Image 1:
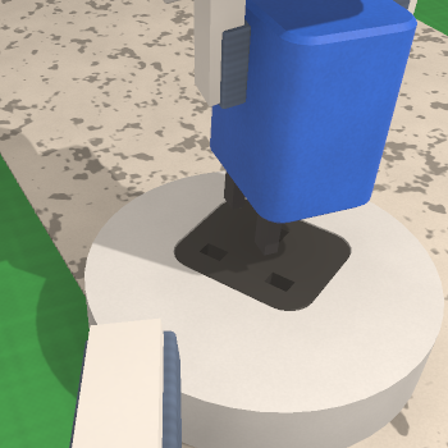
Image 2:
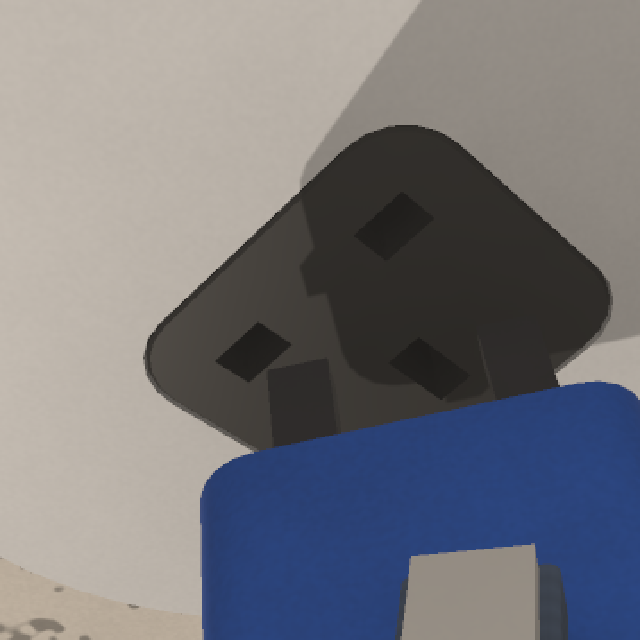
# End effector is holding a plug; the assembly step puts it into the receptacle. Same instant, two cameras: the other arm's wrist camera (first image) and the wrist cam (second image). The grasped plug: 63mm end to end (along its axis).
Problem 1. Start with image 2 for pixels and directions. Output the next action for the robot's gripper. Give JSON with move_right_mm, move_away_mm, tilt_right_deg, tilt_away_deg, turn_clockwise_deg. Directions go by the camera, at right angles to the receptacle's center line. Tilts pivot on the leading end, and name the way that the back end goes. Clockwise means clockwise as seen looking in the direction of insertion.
{"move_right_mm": -2.1, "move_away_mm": -5.1, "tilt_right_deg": 0, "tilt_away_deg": 0, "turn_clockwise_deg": -35}

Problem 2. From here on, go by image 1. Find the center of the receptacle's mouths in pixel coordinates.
(262, 249)

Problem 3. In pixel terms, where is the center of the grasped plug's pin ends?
(278, 218)

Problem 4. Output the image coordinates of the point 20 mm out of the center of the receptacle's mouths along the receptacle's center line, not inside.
(270, 193)

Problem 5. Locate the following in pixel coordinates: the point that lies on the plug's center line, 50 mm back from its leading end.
(304, 50)

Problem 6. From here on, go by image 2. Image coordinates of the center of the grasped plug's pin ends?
(419, 418)

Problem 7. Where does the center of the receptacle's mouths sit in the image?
(384, 336)

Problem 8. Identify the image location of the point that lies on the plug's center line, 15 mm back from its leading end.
(439, 517)

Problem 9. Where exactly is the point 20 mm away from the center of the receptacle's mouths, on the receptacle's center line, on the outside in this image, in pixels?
(407, 460)

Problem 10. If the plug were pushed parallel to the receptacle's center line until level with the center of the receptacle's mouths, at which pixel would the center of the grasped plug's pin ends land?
(408, 366)

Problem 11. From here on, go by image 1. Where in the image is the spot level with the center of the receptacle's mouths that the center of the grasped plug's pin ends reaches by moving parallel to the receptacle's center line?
(275, 241)
